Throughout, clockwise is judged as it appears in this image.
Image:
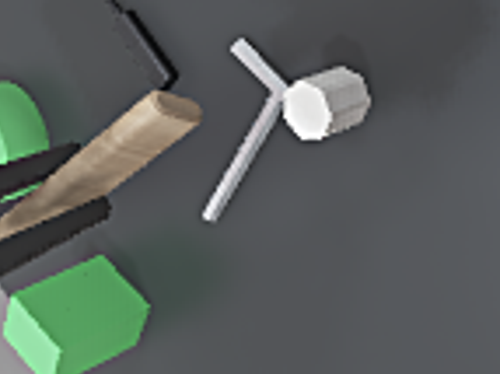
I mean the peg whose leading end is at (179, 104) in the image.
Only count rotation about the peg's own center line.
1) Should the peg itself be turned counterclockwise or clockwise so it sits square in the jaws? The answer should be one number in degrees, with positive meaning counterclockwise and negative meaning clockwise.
24
